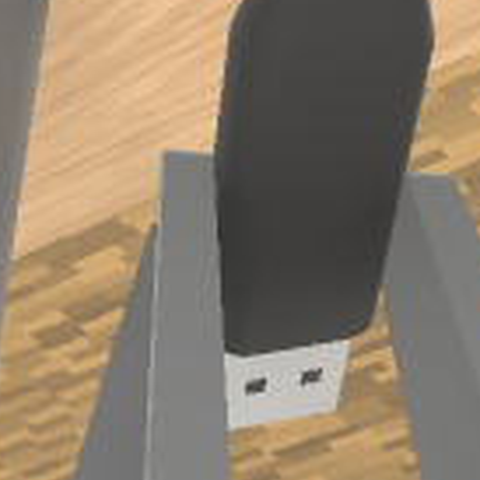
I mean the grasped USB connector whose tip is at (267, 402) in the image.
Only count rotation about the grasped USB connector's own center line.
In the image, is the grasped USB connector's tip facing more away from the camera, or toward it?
Away
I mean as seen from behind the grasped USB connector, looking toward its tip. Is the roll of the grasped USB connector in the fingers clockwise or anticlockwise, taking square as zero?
Anticlockwise
